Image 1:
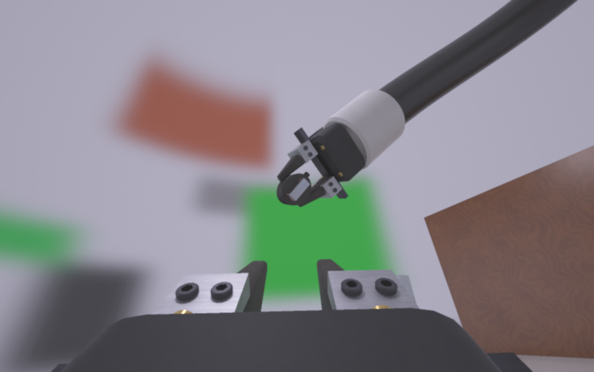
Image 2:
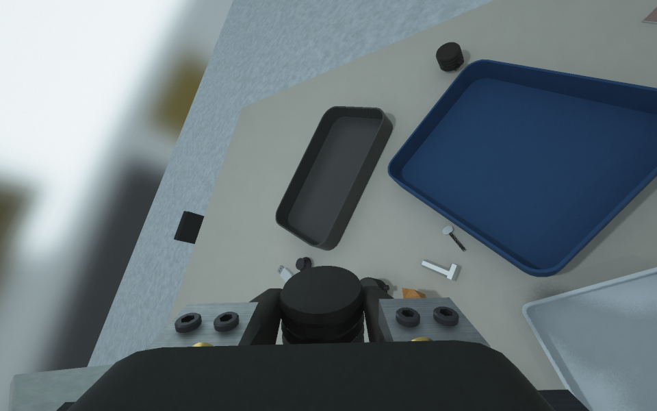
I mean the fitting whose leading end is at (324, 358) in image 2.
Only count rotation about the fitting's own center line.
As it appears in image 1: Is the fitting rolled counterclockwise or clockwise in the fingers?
Counterclockwise
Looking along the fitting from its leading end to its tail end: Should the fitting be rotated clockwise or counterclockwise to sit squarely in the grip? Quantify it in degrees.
Clockwise, 9°
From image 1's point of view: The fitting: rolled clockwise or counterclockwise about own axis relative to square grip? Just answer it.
Counterclockwise
